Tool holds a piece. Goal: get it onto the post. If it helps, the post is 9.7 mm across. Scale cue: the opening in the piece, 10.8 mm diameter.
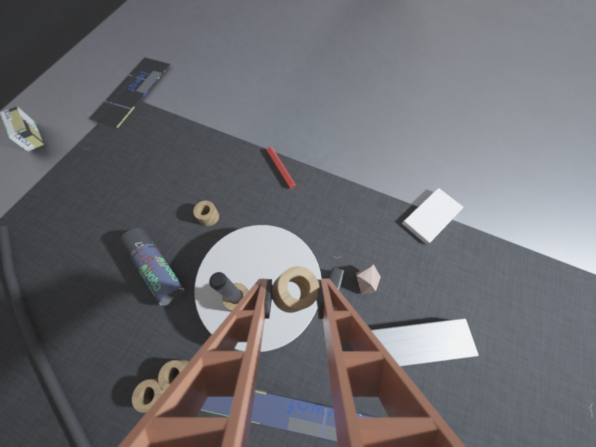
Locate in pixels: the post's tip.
(217, 279)

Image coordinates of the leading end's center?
(290, 292)

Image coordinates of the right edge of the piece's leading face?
(308, 293)

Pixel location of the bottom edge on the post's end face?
(216, 285)

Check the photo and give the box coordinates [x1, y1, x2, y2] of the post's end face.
[211, 274, 223, 285]

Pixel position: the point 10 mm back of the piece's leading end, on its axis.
(296, 289)

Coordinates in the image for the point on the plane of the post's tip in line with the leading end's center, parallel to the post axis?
(290, 296)

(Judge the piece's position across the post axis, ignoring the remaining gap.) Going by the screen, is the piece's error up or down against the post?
The error is down on the screen.

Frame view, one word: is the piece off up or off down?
down
